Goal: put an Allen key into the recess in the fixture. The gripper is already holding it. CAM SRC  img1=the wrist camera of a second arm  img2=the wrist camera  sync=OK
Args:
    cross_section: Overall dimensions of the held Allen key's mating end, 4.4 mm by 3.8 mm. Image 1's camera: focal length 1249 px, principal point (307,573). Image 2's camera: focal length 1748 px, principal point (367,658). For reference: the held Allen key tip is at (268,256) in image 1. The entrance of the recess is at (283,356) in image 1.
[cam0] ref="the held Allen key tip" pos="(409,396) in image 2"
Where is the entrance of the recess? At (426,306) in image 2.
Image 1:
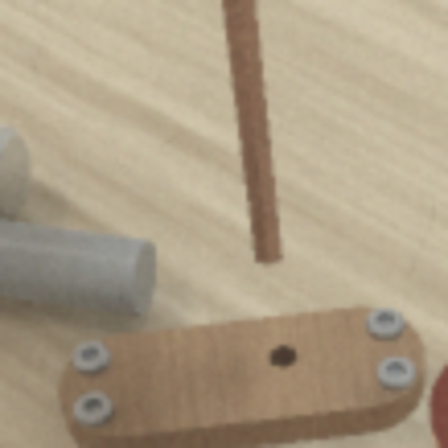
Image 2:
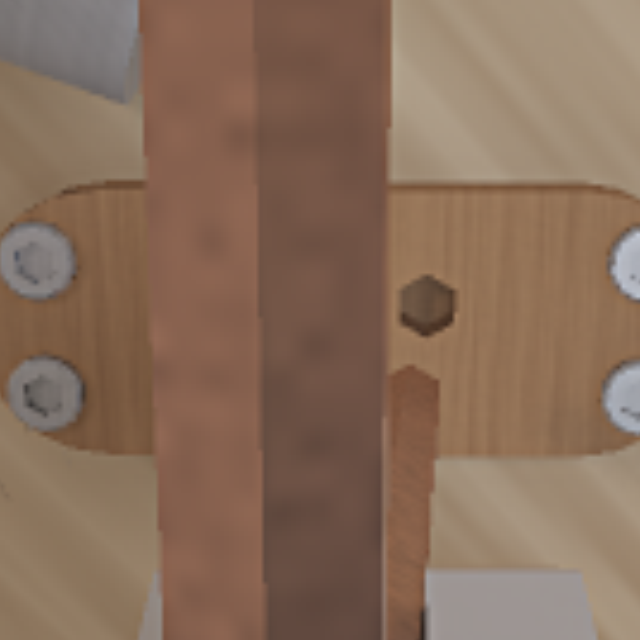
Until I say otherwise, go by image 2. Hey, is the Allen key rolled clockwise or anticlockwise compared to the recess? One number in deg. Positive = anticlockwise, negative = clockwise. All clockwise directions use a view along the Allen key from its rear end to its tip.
0
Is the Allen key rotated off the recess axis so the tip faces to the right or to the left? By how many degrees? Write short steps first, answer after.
Tip at (409,396)
30 mm back along its center line: (391,509)
If it were straight, that would be at (408,536)
The difference has a component of 17.2 px to the left
At about 20.49 px/mm, that's 17.2 / 20.49 = 0.8 mm
Its rear end leans asin(0.8 / 30) = 2° that way, so its tip points to the right
Answer: right, 2°
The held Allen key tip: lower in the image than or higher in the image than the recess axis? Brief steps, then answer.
Tip at (409,396), recess at (426,306)
Gap along the axis ≈ 22.9 mm
Pushed straight in, it lands at (410,328)
Its miss has a component of 22.6 px toward the bottom of the picture
Scale that way ≈ 12.94 px/mm
Offset = 22.6 / 12.94 = 1.7 mm
Answer: lower
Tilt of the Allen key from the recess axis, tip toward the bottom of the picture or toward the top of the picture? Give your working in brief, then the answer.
Tip at (409,396)
30 mm back along its center line: (391,509)
If it were straight, that would be at (408,536)
The difference has a component of 26.7 px toward the top of the picture
At about 19.49 px/mm, that's 26.7 / 19.49 = 1.4 mm
Its rear end leans asin(1.4 / 30) = 3° that way, so its tip points toward the bottom of the picture
Answer: down
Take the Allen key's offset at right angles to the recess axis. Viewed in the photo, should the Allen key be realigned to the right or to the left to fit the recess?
Right
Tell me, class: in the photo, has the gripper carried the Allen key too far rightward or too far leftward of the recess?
It has carried it too far leftward.
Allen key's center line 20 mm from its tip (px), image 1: (254,134)
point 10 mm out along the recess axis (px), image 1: (280,311)
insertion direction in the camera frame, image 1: [0.03, 0.52, 0.85]
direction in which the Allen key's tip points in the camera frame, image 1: [0.06, 0.56, 0.83]
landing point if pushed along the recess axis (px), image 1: (276,366)
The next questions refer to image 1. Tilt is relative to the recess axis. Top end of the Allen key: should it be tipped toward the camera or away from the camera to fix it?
toward
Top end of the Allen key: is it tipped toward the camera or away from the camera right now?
away
